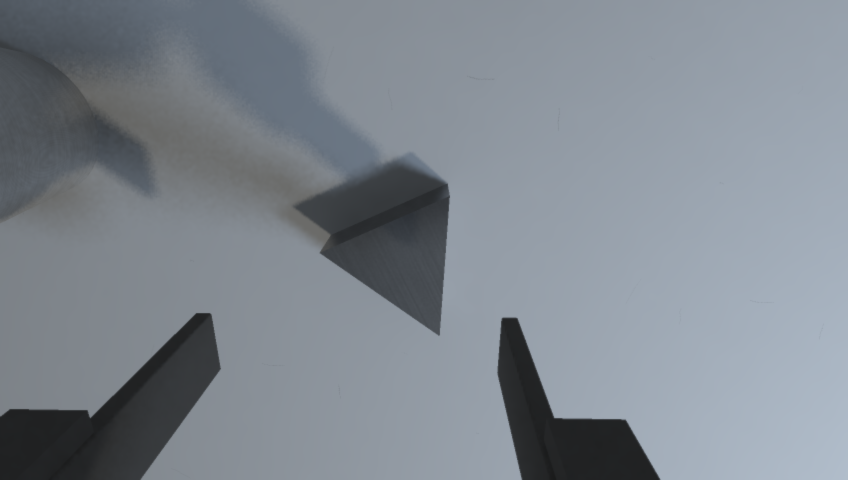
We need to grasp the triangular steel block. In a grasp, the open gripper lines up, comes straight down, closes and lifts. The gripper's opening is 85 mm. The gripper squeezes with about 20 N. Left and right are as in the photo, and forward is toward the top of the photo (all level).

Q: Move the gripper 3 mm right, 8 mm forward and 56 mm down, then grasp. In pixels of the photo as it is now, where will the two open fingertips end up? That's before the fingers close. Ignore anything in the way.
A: (282, 248) and (487, 251)

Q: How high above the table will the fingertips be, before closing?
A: 7 mm

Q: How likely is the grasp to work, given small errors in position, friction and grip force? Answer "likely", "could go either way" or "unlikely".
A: likely

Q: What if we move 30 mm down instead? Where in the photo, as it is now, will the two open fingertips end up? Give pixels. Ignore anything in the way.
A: (254, 296) and (486, 299)

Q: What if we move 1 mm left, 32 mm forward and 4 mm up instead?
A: (191, 247) and (505, 251)

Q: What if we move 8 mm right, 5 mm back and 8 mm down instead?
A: (256, 339) and (519, 343)

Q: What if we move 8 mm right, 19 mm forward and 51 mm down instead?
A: (289, 229) and (503, 231)
